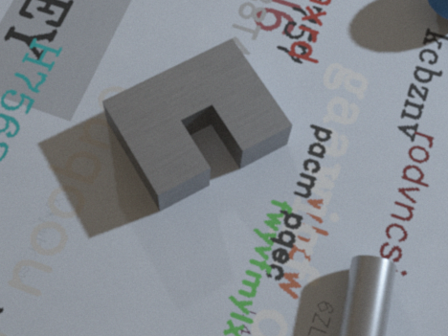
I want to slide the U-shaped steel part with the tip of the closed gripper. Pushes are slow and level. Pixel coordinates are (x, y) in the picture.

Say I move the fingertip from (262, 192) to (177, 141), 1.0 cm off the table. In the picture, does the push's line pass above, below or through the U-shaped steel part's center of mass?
Below it

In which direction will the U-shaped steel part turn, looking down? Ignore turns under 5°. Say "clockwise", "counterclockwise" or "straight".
clockwise
